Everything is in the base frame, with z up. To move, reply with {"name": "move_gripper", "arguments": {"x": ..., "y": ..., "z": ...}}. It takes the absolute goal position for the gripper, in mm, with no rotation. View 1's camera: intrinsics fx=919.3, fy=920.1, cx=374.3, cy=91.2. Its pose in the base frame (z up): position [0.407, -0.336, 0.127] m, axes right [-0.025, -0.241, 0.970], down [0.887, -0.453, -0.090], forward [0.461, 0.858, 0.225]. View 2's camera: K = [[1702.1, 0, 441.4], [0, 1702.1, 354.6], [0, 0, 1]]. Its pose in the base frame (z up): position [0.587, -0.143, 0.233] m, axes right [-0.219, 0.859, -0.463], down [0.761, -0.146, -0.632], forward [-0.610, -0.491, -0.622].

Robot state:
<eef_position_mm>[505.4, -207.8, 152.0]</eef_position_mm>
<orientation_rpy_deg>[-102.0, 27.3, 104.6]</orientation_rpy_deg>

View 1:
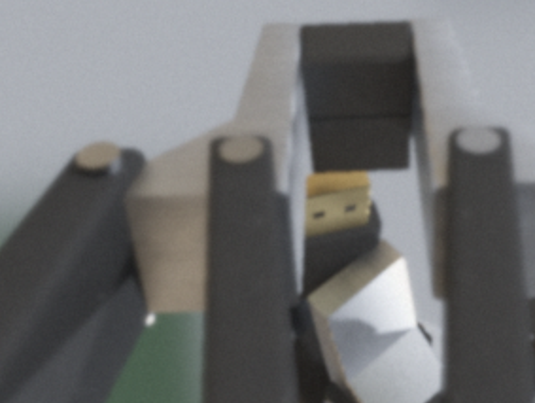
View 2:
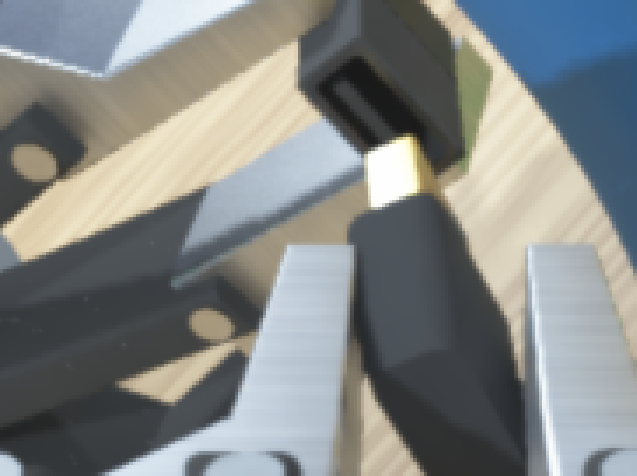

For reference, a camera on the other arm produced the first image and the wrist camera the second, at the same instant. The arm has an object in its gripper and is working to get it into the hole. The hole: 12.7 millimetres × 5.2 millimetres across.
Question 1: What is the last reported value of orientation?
[-102.0, 27.3, 104.6]
